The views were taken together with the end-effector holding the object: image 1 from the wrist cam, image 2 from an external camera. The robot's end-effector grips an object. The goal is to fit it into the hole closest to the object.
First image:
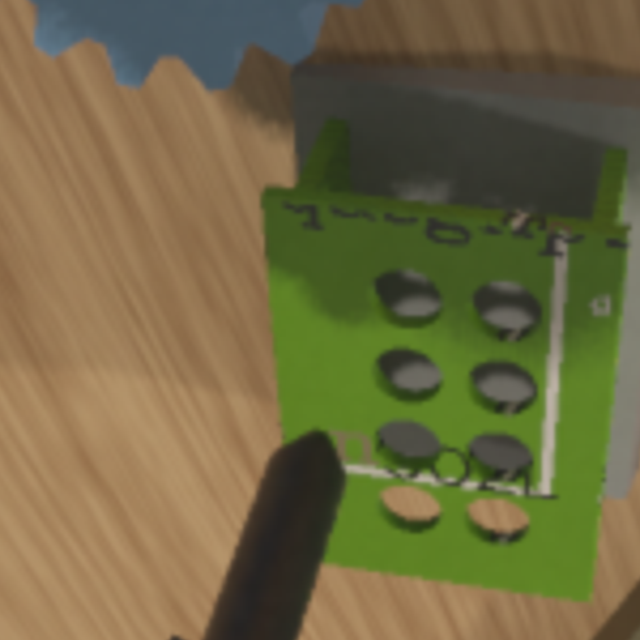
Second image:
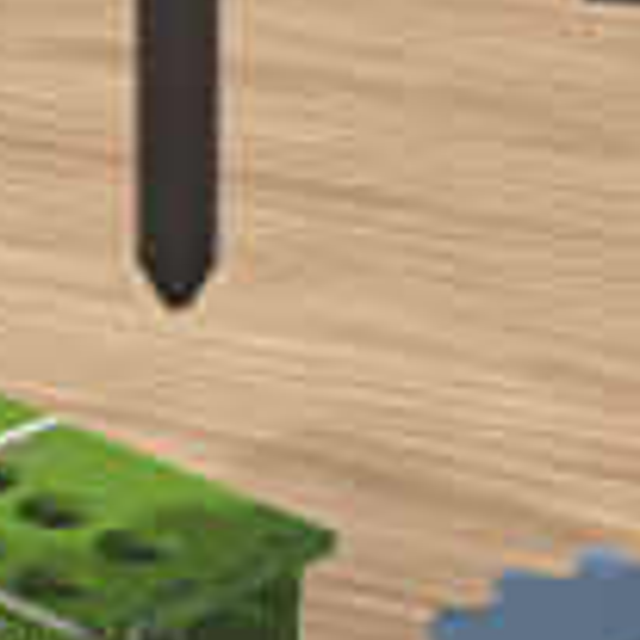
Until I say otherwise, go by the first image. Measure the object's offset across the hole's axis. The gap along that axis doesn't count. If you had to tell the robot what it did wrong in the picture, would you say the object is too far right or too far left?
I'd say it's too far left.

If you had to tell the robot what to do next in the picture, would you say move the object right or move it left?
I'd say move it right.

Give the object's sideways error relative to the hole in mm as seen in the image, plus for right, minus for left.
-4.2 mm
